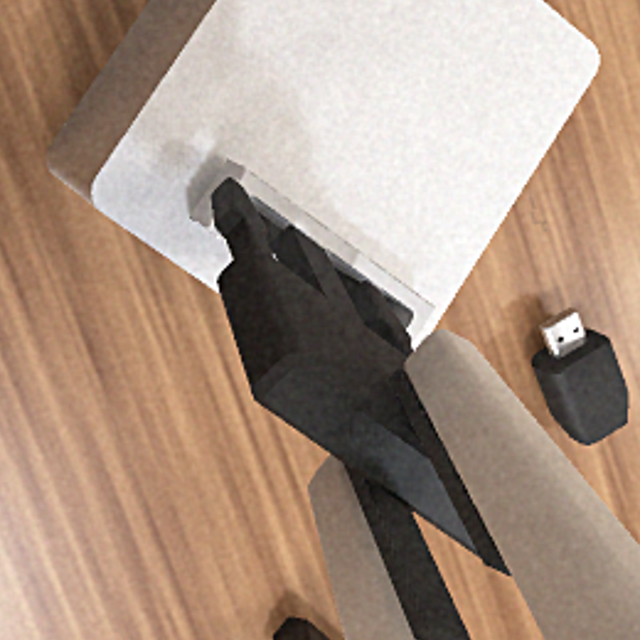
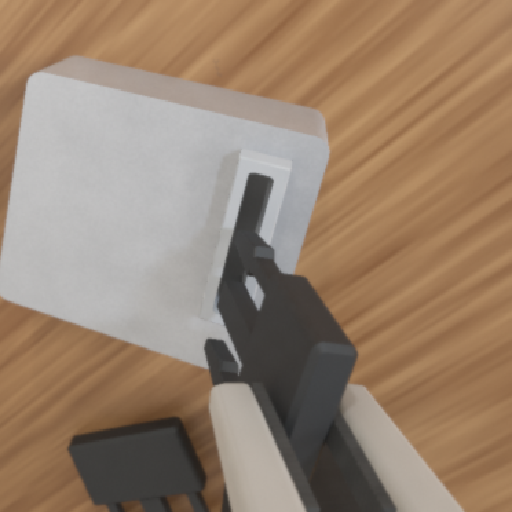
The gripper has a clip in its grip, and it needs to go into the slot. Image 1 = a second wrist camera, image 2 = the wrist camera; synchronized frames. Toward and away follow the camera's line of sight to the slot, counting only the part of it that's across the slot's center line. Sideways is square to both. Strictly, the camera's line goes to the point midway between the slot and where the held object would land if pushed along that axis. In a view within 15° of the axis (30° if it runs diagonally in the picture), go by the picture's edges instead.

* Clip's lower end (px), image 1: x=296, y=244
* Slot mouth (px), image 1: x=325, y=269
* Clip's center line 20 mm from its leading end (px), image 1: x=337, y=329
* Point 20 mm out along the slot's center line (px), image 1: x=403, y=313
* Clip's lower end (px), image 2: x=229, y=293
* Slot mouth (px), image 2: x=241, y=247
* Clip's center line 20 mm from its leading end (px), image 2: x=257, y=351
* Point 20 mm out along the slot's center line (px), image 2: x=234, y=289
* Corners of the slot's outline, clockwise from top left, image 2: x=249, y=171, x=275, y=177, x=235, y=319, x=211, y=312
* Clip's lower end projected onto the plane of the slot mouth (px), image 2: x=231, y=283
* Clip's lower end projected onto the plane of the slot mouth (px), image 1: x=281, y=236

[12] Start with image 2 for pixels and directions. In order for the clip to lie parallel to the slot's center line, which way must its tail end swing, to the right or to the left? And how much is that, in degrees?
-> 20° left

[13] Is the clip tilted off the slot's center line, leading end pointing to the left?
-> Yes

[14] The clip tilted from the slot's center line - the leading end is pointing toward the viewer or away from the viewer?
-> Toward

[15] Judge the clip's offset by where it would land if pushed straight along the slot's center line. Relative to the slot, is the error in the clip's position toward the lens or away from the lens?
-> Away from the lens

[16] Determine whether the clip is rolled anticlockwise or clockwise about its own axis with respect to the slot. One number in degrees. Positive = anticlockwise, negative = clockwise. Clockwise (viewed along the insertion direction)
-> -1

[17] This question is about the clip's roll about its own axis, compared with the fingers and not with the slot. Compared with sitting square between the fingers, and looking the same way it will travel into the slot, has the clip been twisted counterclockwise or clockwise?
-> clockwise

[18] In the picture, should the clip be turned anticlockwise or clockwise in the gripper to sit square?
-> anticlockwise

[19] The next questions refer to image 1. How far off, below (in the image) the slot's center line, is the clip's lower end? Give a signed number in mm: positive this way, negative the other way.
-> -1.1

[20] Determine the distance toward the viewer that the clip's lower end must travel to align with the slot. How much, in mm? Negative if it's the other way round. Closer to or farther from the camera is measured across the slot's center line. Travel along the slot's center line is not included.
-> -9.0

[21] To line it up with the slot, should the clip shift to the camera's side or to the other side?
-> the other side
